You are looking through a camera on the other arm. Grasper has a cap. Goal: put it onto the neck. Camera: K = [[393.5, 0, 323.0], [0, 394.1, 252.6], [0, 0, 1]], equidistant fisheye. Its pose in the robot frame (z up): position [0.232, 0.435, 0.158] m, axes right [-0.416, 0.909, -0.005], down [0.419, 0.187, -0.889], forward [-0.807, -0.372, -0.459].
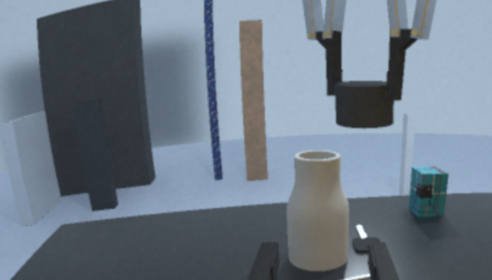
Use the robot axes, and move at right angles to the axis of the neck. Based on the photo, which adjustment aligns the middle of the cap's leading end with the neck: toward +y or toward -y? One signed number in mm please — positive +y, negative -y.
-41.4
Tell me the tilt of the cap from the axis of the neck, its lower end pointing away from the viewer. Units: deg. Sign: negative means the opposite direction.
3
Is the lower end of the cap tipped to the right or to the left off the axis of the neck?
Right
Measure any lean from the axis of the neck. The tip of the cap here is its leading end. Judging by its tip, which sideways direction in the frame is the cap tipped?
Right
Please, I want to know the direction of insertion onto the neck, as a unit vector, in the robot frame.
[0.00, 0.00, -1.00]
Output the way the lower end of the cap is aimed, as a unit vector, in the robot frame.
[-0.07, 0.02, -1.00]
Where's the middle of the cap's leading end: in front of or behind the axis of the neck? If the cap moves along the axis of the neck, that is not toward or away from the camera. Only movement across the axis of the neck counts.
In front
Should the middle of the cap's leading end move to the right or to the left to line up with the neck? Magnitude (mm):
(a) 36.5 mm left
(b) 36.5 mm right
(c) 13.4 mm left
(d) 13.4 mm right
a
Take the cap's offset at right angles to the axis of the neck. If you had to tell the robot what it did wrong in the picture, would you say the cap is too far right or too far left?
I'd say it's too far right.
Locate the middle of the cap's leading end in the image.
(364, 122)
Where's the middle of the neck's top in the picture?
(317, 155)
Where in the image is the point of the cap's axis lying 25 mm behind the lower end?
(364, 89)
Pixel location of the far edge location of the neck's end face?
(318, 150)
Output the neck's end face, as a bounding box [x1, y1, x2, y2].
[295, 150, 339, 160]
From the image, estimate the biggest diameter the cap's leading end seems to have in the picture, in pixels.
58 px
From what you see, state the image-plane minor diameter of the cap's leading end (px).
12 px
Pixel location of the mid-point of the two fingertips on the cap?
(362, 97)
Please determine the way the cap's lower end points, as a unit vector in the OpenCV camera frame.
[0.05, 0.86, 0.51]
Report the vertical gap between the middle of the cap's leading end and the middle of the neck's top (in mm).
30.0 mm
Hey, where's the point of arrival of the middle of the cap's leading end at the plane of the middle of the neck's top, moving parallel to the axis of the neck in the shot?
(363, 161)
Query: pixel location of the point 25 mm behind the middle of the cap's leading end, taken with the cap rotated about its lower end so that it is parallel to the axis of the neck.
(365, 89)
